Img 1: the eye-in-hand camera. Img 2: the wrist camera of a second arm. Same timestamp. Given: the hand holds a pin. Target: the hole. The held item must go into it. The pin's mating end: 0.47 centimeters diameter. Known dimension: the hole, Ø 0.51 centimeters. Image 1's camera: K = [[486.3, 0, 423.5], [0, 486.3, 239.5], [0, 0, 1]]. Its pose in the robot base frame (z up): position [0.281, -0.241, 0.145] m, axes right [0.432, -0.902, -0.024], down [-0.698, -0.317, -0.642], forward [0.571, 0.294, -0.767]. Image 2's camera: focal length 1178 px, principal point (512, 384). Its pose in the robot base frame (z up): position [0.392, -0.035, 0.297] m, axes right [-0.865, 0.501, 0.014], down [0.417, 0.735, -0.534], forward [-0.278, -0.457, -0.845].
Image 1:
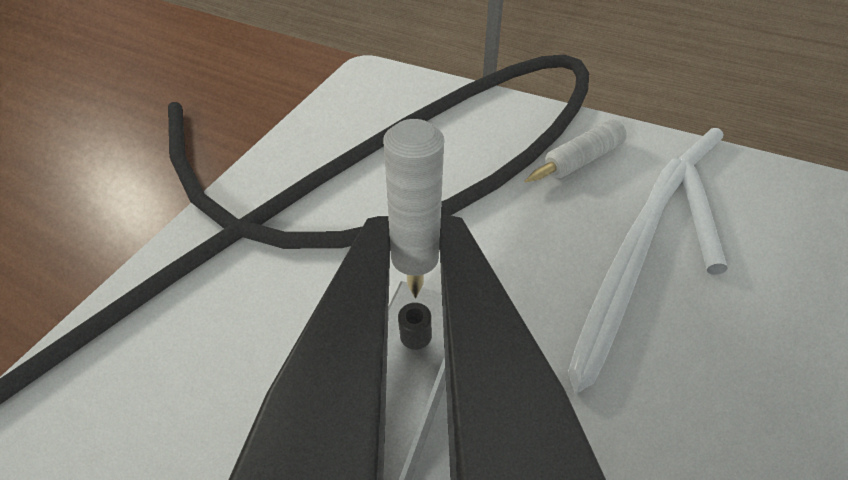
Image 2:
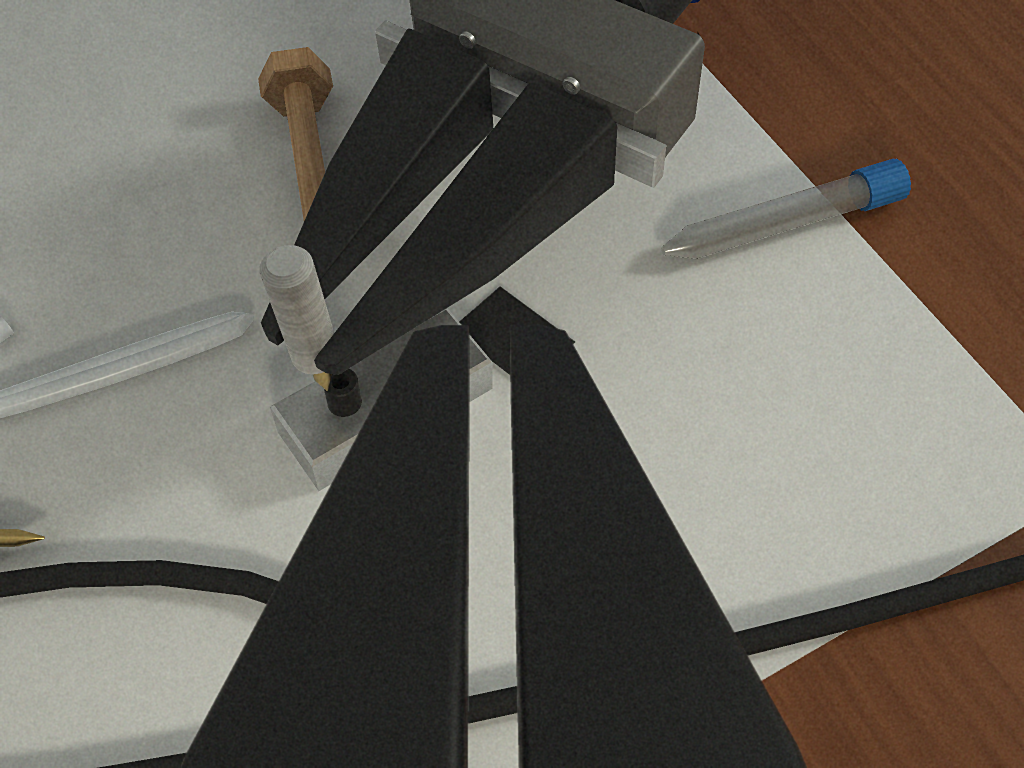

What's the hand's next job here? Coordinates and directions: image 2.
Swing the pin's rear end 3° to the right, pivoting on its leading end. Move the pin 3.9 mm to the right and 3.1 mm away from the viewer. Then guide it straight in.
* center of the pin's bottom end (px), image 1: (415, 297)
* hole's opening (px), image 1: (414, 316)
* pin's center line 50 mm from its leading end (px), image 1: (414, 157)
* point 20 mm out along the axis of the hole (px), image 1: (411, 274)
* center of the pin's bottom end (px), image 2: (327, 389)
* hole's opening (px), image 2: (340, 381)
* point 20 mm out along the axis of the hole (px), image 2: (331, 339)
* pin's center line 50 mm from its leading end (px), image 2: (290, 278)
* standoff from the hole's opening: 1.9 mm
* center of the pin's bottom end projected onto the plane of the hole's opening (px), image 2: (327, 393)
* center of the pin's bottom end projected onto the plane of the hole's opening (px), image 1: (415, 301)
